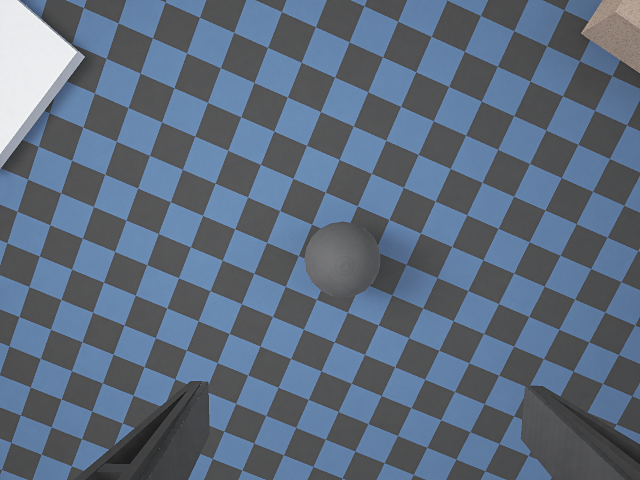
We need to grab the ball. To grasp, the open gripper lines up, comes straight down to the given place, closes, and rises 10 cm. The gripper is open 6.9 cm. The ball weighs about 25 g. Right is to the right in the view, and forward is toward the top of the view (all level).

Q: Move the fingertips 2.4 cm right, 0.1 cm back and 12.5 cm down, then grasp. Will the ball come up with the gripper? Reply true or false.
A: false

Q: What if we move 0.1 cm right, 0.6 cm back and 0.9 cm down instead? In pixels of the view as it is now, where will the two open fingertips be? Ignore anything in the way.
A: (226, 411) and (506, 415)

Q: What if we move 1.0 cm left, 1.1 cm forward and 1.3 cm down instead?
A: (182, 336) and (455, 340)

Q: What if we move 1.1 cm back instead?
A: (211, 454) and (518, 459)

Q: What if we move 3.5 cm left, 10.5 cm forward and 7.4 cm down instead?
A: (167, 45) and (345, 46)
